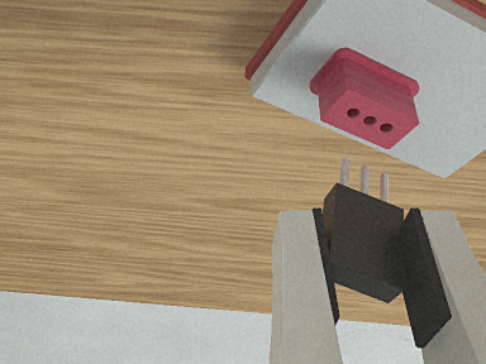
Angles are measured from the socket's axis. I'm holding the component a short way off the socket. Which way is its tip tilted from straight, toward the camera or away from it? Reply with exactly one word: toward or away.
away
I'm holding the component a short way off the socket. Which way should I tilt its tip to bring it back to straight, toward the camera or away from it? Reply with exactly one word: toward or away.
toward
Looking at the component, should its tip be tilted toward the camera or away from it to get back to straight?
toward
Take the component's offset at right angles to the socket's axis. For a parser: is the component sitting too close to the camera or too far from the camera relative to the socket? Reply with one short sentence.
It is too far from the camera.
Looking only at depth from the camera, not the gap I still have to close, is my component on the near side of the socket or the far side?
It's on the far side.
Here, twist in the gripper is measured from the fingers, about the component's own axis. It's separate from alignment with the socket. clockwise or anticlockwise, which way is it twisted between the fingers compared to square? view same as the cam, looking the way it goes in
clockwise
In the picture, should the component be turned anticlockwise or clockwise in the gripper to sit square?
anticlockwise
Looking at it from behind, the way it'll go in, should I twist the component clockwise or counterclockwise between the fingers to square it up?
counterclockwise
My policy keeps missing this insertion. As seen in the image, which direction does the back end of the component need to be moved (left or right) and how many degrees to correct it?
Right, 7 degrees
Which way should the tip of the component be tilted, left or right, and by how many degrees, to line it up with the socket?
Left, 7 degrees
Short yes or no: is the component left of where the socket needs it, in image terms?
Yes
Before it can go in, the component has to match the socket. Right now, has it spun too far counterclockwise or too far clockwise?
counterclockwise
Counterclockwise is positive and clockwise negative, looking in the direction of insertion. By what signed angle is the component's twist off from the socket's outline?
+9°
